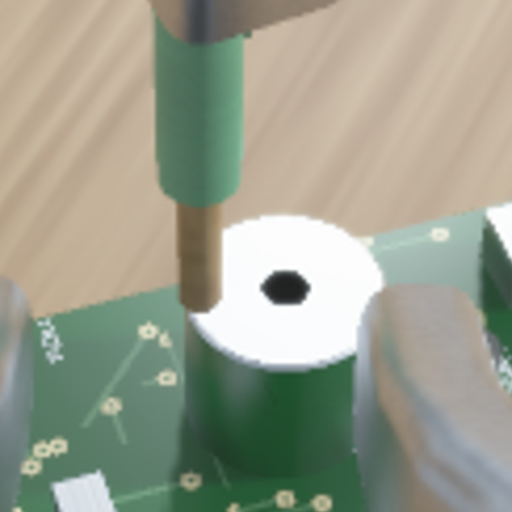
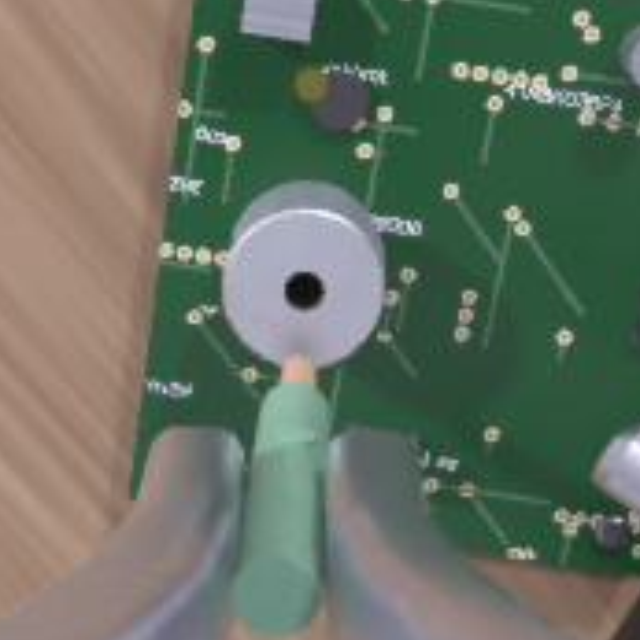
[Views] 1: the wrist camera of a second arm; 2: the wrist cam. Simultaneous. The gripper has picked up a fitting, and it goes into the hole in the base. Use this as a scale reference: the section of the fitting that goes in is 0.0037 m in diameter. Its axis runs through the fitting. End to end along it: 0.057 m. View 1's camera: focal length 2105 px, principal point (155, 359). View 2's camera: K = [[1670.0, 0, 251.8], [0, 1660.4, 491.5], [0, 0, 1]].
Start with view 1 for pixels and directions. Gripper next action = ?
Shift the fitting 7.2 mm right and 3.4 mm away from the camera. Then slide it straight in.
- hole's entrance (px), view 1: (285, 288)
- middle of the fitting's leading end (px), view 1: (200, 299)
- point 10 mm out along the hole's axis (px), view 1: (289, 207)
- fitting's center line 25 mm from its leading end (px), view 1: (198, 76)
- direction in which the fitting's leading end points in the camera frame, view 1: [0.02, 0.64, 0.77]
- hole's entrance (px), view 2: (304, 291)
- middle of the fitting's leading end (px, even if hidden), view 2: (299, 370)
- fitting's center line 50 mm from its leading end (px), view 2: (280, 560)
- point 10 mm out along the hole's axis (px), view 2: (303, 316)
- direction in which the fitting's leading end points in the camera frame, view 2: [0.06, -0.36, 0.93]
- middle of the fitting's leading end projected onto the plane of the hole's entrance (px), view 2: (299, 364)
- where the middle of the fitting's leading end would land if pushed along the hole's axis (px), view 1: (200, 316)
